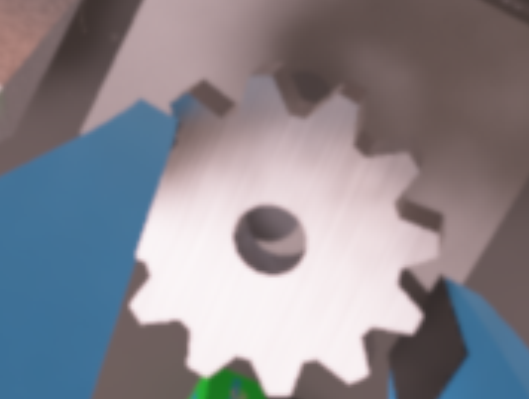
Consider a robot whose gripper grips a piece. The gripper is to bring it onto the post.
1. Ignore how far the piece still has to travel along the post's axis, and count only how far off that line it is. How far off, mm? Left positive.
-2.4 mm

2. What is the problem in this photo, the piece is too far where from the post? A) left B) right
B

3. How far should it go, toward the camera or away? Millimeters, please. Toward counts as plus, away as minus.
-1.7 mm

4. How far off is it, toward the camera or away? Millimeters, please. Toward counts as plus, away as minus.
+1.7 mm

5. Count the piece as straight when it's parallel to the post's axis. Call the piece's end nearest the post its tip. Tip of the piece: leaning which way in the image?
Right
